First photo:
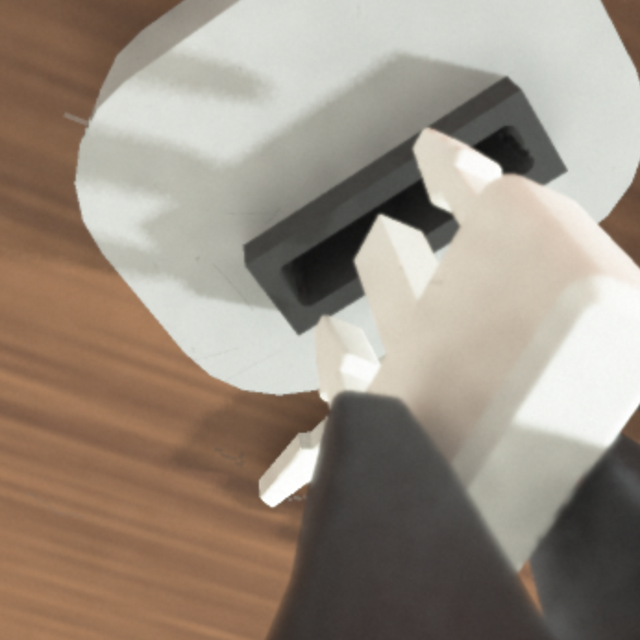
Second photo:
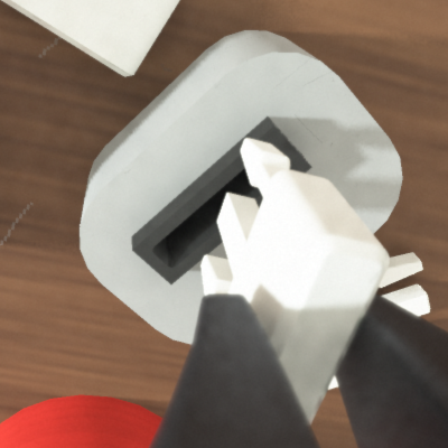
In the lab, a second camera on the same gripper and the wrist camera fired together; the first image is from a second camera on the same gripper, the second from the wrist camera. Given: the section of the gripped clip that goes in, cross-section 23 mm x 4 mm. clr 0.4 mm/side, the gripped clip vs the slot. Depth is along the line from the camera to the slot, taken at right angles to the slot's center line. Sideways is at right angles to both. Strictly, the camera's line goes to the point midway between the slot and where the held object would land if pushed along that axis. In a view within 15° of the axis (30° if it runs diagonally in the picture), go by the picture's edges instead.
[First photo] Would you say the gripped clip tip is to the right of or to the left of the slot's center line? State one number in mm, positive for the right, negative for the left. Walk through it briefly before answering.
Tip at [386, 244], slot at [404, 219]
Gap along the axis ≈ 2.8 mm
Pushed straight in, it lands at [381, 231]
Its miss has a component of 25.8 px to the left
Scale that way ≈ 11.62 px/mm
Offset = 25.8 / 11.62 = 2.2 mm
=> -2.2
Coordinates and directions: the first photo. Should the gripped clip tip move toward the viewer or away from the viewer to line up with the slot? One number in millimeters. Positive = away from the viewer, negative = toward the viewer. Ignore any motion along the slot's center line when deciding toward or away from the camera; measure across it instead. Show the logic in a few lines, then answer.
The first photo: tip at [386, 244], slot at [404, 219]
The second photo: tip at [235, 208], slot at [219, 209]
Let g be the gap along the axis, d the offset away from the first photo's camera, and s the offset to the right in the first photo
s ≈ -2.2 mm
In the first photo it looks 1.2 mm out along the axis: 0.41 g + 0.91 d + 0.03 s = 1.2
In the second photo it looks 0.5 mm out along the axis: 0.44 g - 0.86 d + 0.25 s = 0.5
Solving: g = 2.7 mm, d = 0.2 mm
=> -0.2
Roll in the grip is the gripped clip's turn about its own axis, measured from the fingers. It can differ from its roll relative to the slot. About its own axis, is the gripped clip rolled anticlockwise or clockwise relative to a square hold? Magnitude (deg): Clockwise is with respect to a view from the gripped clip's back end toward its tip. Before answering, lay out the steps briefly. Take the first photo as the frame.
Across its tip, its midline runs from [332, 342] to [446, 136]
Square in the fingers, that would run from [357, 349] to [419, 127]
So it's rolled about 13° clockwise
=> 13 deg clockwise
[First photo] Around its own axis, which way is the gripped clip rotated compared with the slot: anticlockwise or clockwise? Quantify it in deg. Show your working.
Across its tip, its midline runs from [332, 342] to [446, 136]
Matched to the slot, that would run from [284, 307] to [494, 177]
So it's rolled about 31° anticlockwise
=> 31 deg anticlockwise
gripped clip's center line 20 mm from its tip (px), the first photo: [437, 362]
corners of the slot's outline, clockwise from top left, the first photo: [275, 270], [512, 120], [538, 165], [304, 310]
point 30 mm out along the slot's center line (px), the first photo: [496, 407]
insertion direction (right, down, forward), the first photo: [-0.04, -0.42, 0.91]
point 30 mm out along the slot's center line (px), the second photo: [260, 333]
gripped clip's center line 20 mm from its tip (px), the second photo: [263, 283]
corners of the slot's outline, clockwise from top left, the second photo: [150, 250], [272, 144], [293, 167], [171, 269]
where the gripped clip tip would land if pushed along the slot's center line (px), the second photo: [232, 200]
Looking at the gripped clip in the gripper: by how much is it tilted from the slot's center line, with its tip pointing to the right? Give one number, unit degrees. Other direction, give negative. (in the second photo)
0
